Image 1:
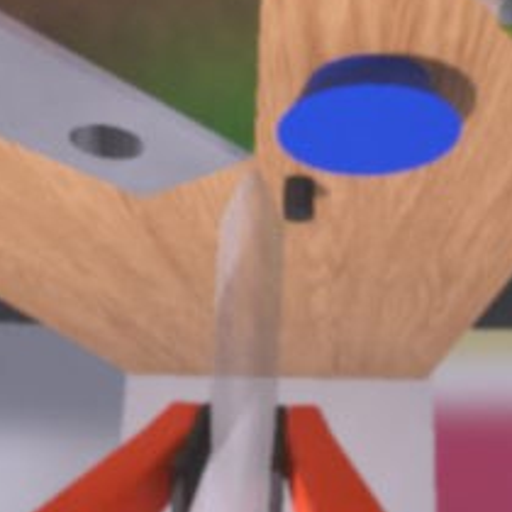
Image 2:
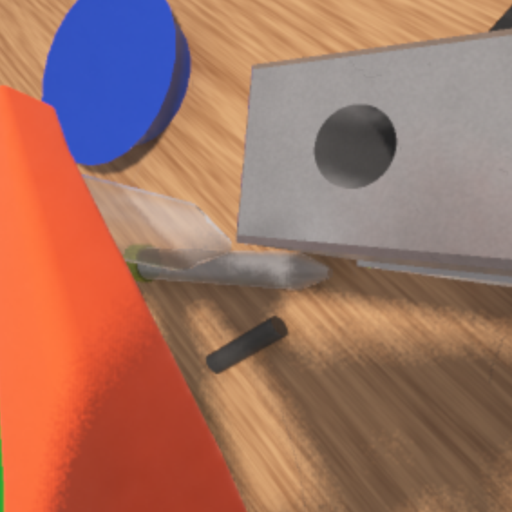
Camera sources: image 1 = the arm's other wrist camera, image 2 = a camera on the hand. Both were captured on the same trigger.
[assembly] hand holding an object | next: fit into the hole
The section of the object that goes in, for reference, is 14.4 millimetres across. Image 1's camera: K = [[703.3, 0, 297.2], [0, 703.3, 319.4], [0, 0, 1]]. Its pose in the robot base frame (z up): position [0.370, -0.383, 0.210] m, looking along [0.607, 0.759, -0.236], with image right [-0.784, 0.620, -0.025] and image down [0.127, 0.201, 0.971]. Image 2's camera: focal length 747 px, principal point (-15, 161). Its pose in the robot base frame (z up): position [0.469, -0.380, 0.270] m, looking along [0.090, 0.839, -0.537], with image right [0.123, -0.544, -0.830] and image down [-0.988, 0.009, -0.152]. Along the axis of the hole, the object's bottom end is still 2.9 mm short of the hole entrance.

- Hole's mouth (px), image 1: (107, 142)
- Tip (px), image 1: (254, 171)
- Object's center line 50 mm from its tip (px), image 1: (244, 390)
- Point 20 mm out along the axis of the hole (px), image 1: (99, 228)
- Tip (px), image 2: (225, 246)
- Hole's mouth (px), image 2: (353, 146)
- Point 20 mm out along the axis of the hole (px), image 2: (288, 127)
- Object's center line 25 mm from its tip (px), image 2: (136, 225)
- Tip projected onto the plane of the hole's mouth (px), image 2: (234, 247)
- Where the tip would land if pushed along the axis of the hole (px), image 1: (255, 159)
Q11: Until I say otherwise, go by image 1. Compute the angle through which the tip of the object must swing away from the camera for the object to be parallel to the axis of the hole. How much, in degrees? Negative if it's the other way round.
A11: 5
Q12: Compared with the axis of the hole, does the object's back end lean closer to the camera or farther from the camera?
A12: Farther
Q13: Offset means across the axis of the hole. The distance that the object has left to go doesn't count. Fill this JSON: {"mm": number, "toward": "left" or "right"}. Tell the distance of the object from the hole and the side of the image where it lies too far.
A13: {"mm": 32.9, "toward": "right"}
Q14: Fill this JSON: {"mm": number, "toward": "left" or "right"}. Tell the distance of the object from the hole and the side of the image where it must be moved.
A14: {"mm": 32.9, "toward": "left"}
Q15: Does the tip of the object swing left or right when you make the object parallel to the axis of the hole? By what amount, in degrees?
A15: 0°
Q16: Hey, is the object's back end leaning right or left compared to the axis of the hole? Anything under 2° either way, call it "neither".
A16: neither
